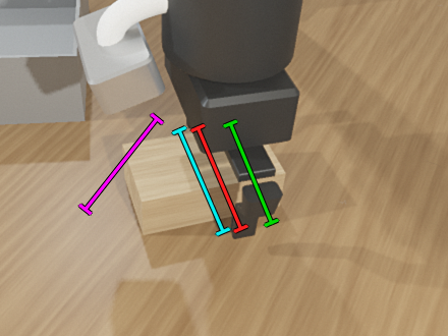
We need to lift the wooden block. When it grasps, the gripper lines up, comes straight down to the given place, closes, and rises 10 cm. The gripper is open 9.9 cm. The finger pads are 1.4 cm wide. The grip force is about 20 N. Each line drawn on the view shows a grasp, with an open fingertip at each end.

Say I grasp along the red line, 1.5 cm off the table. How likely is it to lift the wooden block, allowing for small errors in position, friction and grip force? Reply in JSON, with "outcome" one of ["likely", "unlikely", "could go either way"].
{"outcome": "likely"}
